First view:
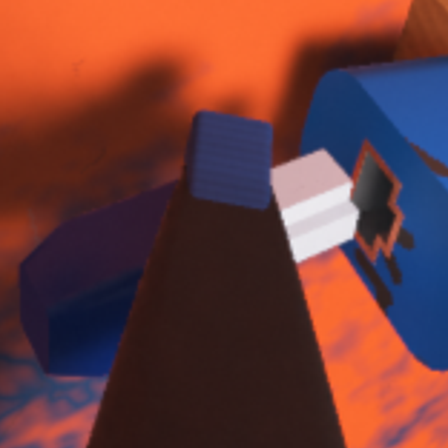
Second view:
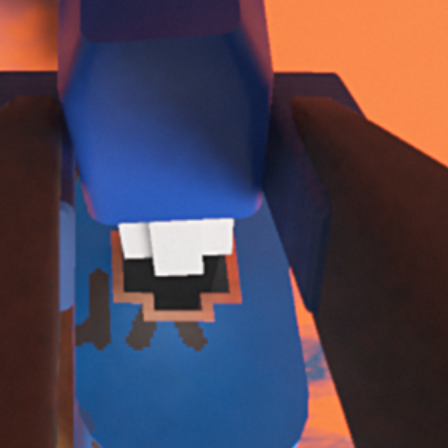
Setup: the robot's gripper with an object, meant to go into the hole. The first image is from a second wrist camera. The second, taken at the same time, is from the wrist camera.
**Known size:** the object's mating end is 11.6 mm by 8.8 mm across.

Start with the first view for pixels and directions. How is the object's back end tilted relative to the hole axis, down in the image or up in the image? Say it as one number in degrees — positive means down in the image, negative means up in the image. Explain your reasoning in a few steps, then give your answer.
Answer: Tip at (333, 195)
30 mm back along its center line: (134, 277)
If it were straight, that would be at (126, 235)
The difference has a component of 43.6 px down in the image
At about 8.54 px/mm, that's 43.6 / 8.54 = 5.1 mm
Its back end leans asin(5.1 / 30) = 10° that way, so its tip points up in the image
Final answer: 10
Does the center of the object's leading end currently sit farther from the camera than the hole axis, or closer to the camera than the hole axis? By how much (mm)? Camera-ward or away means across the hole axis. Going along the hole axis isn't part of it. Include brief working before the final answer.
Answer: The first view: tip at (333, 195), hole at (369, 200)
The second view: tip at (176, 229), hole at (174, 266)
Let g be the gap along the axis, d the offset away from the first view's camera, and s the offset downward in the first view
s ≈ -1.6 mm
In the first view it looks 4.6 mm out along the axis: 0.84 g + 0.54 d = 4.6
In the second view it looks -0.5 mm across the axis (right is positive): -0.88 d - 0.48 s = -0.5
Solving: g = 4.5 mm, d = 1.4 mm
Final answer: Farther, 1.4 mm
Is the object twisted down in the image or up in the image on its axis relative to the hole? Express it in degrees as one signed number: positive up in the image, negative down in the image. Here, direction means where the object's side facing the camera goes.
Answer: -1
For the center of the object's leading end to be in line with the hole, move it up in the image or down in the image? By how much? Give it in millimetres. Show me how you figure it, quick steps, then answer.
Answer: Tip at (333, 195), hole at (369, 200)
Gap along the axis ≈ 4.6 mm
Pushed straight in, it lands at (361, 190)
Its miss has a component of 12.0 px up in the image
Scale that way ≈ 7.59 px/mm
Offset = 12.0 / 7.59 = 1.6 mm
Final answer: Down, 1.6 mm
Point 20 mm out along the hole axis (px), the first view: (239, 226)
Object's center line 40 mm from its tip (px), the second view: (159, 14)
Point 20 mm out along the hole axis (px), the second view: (193, 166)
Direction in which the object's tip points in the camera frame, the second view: [0.16, 0.51, 0.85]
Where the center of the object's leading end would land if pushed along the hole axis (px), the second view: (172, 249)
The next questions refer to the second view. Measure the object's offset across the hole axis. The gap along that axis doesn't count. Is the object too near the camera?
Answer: No
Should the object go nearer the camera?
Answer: Yes
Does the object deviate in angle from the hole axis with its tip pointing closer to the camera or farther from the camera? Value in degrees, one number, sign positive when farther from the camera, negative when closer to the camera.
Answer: 8
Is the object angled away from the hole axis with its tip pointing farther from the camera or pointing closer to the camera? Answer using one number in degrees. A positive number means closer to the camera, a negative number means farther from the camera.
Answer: -8
